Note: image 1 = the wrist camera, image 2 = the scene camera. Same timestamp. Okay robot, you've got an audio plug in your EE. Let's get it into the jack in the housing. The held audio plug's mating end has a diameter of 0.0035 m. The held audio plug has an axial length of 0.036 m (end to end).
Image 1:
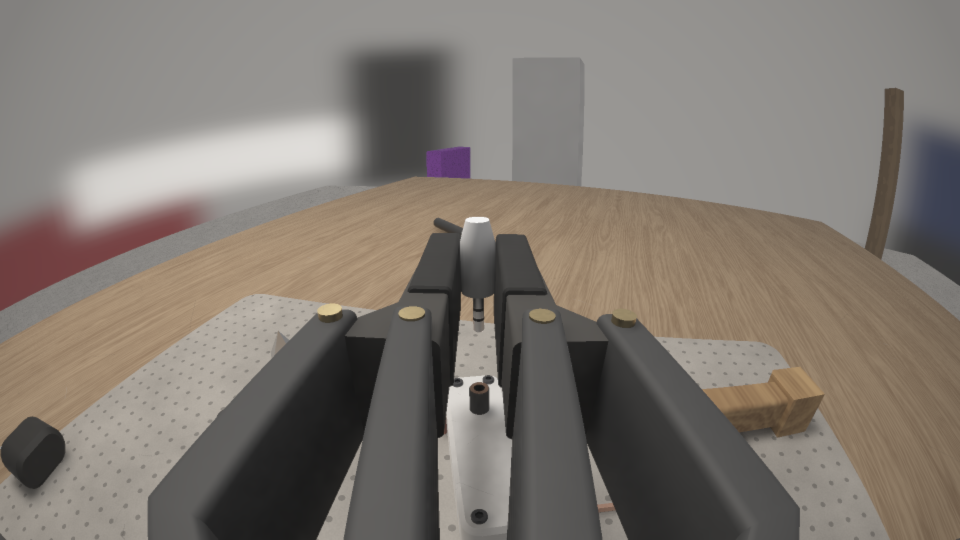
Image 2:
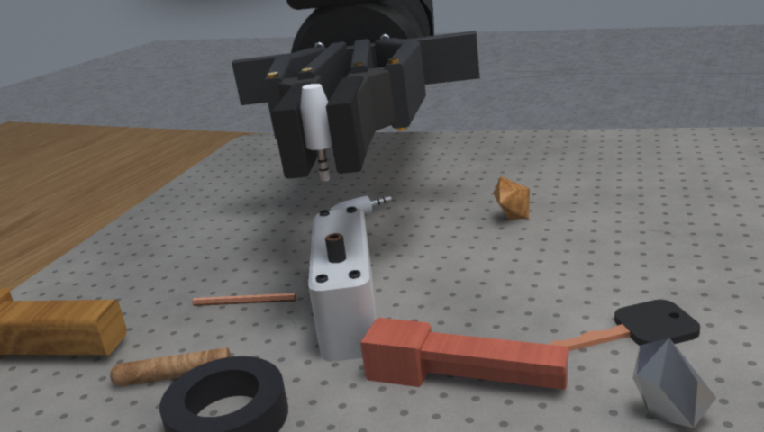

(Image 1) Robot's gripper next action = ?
It's lined up and straight, so push it straight in.
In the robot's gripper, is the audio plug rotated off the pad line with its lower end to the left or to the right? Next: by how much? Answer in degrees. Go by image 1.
2° right
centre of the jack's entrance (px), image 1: (479, 387)
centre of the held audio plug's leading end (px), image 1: (478, 330)
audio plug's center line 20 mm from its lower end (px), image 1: (478, 272)
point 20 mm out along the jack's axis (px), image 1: (478, 340)
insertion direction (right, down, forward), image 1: [0.01, 0.93, 0.37]
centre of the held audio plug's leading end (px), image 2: (325, 180)
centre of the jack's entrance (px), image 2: (333, 236)
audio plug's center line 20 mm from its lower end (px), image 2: (318, 129)
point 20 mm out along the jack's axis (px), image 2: (326, 189)
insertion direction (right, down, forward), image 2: [0.11, 0.91, 0.40]
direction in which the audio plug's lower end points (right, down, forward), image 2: [0.10, 0.91, 0.40]
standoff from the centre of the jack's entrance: 23.9 mm
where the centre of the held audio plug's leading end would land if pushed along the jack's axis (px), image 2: (334, 236)
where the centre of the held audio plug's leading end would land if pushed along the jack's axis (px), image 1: (479, 388)
